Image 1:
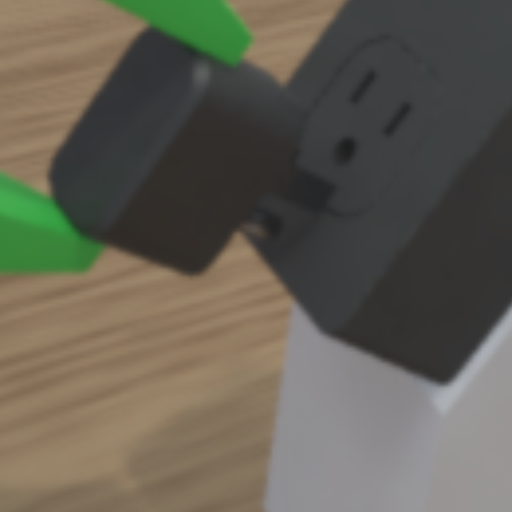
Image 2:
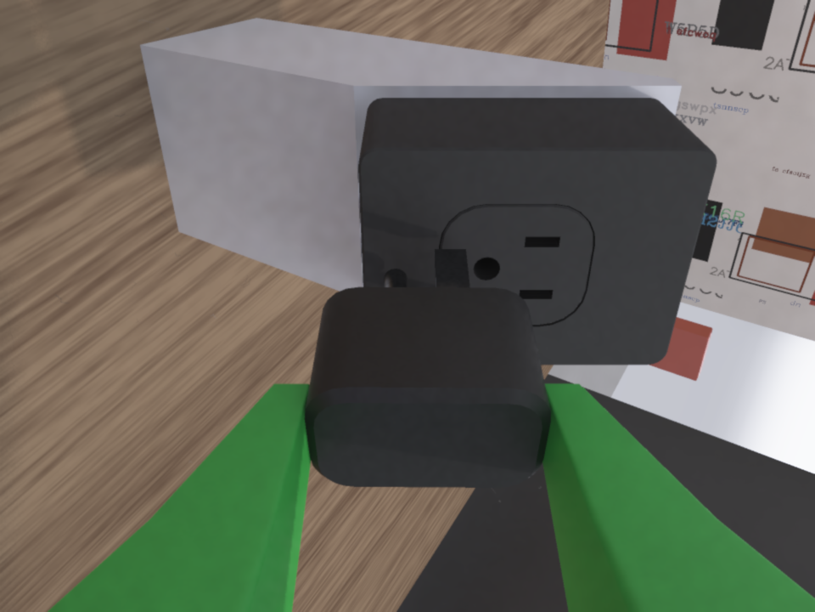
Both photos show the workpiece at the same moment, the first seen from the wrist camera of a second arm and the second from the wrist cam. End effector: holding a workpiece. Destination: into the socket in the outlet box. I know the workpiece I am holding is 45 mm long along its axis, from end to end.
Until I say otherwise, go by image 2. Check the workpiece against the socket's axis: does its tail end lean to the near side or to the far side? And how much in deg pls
far side, 5°
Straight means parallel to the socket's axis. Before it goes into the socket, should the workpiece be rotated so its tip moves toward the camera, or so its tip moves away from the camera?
It should be rotated so its tip moves away from the camera.
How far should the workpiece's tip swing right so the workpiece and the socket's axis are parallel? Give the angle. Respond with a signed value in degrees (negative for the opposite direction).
-1
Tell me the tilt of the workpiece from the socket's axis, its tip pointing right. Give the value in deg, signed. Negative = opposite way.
1
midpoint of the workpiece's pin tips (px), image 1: x=292, y=203
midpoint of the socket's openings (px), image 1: x=363, y=125
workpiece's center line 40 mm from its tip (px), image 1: x=140, y=134
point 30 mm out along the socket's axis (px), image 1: x=250, y=61
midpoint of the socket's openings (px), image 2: x=514, y=268
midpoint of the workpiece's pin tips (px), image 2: x=424, y=276
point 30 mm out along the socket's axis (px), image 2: x=537, y=356
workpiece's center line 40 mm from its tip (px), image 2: x=426, y=422
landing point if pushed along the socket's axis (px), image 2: x=423, y=269
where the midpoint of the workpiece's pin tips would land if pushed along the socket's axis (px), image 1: x=303, y=208
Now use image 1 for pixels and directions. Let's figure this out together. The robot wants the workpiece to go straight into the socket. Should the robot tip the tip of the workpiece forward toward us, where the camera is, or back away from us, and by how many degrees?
Forward toward us, 5 degrees.
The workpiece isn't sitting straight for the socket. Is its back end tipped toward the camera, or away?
Toward
